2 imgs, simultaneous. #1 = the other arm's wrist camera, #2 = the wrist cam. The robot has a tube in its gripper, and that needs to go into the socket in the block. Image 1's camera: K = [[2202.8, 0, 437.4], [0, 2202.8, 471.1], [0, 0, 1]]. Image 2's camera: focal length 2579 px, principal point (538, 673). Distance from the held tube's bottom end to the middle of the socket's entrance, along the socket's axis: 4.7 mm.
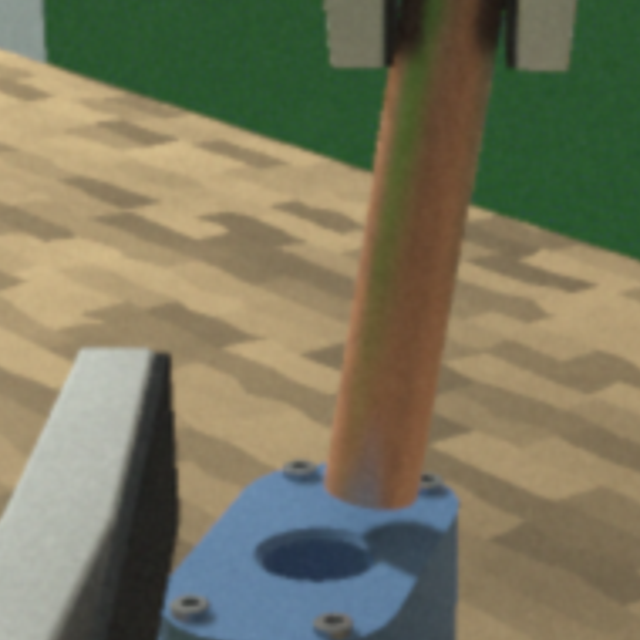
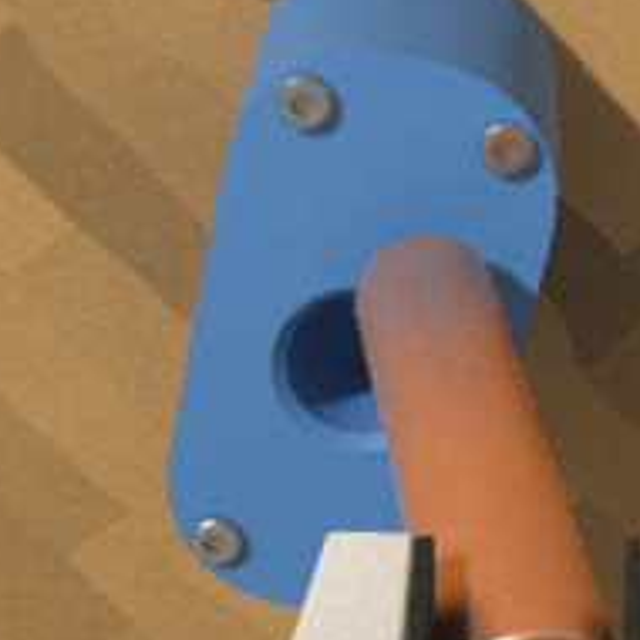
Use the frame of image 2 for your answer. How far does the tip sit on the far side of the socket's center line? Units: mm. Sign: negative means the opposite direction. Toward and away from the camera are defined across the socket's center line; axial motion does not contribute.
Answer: -9.3
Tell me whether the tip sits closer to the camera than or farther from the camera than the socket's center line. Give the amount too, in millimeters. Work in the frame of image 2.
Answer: Closer, 9.3 mm
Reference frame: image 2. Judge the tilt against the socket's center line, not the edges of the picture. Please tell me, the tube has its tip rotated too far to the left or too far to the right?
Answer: Too far to the left.
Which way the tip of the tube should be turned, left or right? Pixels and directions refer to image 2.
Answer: It should be turned to the right.
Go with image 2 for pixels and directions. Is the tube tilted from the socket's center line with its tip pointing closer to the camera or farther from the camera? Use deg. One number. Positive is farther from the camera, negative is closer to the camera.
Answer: 1.3
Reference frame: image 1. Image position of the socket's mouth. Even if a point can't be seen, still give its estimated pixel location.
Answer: (318, 553)
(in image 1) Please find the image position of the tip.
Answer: (370, 490)
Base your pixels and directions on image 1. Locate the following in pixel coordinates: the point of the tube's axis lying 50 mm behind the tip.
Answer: (438, 87)
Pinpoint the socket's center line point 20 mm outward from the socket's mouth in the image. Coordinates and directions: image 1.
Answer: (316, 396)
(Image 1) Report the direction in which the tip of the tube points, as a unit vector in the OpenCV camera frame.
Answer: [-0.17, 0.91, 0.38]
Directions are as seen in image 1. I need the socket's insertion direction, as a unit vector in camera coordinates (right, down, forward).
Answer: [-0.01, 0.92, 0.38]
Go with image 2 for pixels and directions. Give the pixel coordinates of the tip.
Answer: (425, 300)
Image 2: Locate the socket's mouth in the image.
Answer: (360, 370)
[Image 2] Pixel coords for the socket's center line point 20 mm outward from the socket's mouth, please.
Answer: (345, 479)
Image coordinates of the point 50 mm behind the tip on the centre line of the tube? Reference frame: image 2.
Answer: (510, 603)
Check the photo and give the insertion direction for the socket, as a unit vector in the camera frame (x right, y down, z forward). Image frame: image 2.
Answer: [0.00, -0.53, 0.85]
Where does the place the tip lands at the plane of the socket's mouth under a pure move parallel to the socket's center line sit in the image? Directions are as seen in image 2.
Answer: (427, 277)
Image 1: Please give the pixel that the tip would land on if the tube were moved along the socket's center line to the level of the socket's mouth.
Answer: (370, 525)
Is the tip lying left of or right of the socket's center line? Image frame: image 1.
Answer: Right
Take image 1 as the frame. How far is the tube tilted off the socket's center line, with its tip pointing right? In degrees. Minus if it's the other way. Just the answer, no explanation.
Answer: -8.8
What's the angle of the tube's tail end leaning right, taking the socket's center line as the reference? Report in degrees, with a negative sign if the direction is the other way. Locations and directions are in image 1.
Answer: 8.8
